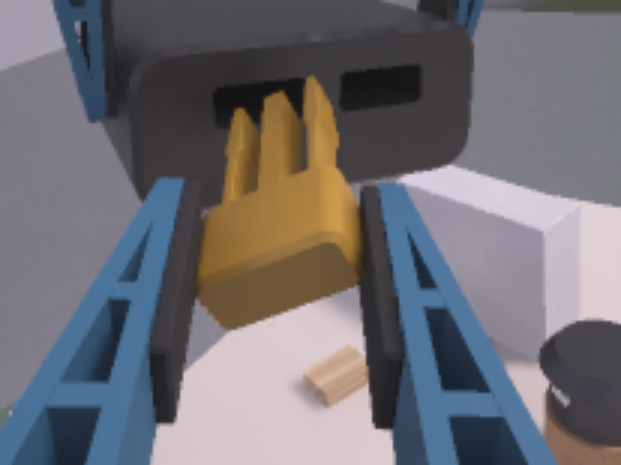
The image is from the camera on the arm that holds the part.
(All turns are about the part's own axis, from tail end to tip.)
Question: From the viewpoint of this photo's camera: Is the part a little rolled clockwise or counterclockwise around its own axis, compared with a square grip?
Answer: Counterclockwise
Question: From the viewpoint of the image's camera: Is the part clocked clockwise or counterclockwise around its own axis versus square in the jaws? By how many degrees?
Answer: 29° counterclockwise
